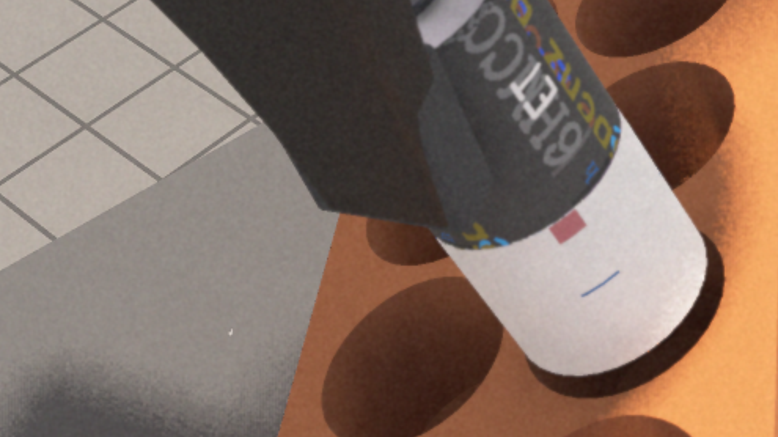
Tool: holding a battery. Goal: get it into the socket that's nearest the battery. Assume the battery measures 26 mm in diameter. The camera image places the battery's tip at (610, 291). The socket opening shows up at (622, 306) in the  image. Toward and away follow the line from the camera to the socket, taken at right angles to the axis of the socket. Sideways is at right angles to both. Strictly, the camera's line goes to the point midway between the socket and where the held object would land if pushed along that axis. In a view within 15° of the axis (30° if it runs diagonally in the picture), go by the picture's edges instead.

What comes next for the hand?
It's lined up and straight, so guide it straight in.

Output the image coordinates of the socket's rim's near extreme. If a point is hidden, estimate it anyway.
(667, 370)

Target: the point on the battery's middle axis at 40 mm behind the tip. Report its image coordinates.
(450, 65)

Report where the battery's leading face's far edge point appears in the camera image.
(572, 237)

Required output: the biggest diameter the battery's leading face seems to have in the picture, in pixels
210 px

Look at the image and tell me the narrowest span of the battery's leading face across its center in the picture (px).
137 px

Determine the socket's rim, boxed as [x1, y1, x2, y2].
[523, 221, 724, 397]

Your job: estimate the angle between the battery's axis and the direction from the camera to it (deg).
49.5°

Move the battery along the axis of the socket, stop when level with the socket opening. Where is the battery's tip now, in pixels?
(622, 307)

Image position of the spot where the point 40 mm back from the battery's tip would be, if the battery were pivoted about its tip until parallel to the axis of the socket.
(450, 65)
